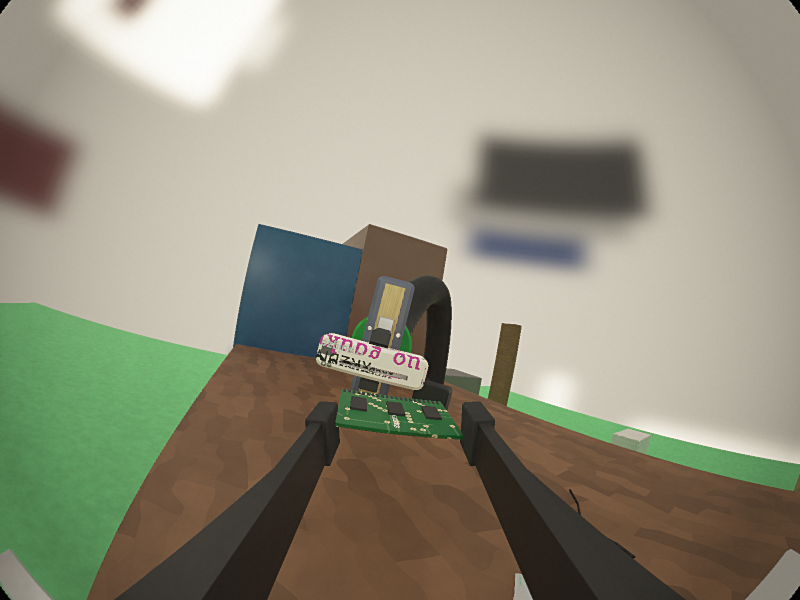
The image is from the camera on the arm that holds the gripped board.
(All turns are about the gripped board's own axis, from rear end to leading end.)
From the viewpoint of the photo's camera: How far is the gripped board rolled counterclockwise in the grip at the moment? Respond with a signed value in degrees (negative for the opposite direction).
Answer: -10

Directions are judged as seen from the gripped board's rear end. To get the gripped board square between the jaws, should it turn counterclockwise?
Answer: yes

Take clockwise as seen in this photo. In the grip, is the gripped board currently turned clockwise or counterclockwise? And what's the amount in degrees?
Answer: clockwise, 10 deg

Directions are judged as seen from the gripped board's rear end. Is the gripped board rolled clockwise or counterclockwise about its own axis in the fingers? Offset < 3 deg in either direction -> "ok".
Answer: clockwise
